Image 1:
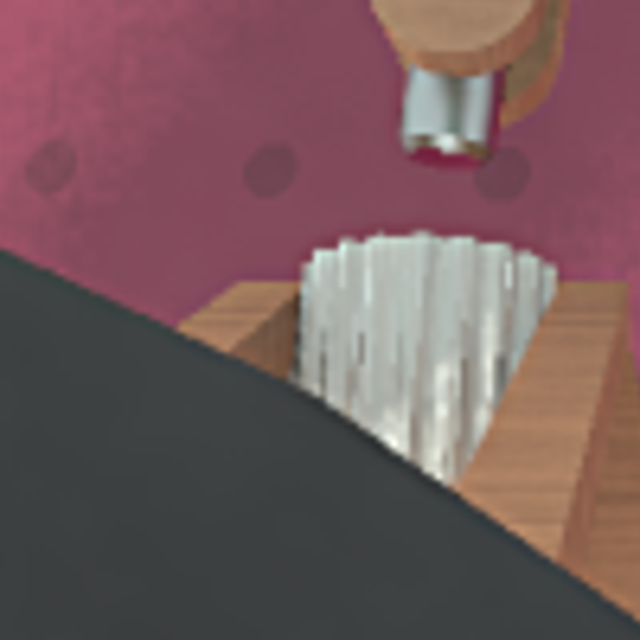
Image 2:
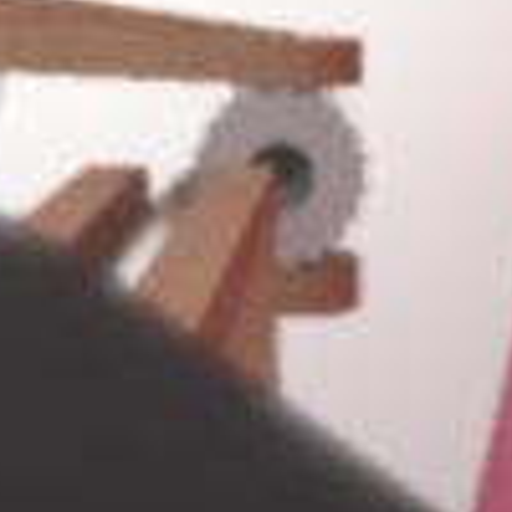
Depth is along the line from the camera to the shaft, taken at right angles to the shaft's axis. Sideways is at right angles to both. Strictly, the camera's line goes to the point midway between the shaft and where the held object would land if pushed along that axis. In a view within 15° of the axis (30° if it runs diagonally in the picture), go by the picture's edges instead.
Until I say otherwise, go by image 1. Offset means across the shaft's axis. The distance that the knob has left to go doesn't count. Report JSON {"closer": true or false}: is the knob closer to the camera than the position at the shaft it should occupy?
{"closer": false}

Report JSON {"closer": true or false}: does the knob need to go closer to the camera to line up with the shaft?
{"closer": true}

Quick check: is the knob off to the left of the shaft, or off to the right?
It's off to the right.

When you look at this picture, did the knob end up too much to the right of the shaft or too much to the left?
right

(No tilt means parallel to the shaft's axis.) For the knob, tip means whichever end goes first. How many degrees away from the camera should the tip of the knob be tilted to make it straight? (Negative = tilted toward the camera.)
-6°

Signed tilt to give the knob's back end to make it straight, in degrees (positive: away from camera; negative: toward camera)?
+6°

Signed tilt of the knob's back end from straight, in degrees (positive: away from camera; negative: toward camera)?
-6°

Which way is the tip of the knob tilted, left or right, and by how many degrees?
Left, 4 degrees

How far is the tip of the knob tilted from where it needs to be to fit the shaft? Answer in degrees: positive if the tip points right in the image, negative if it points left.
-4°
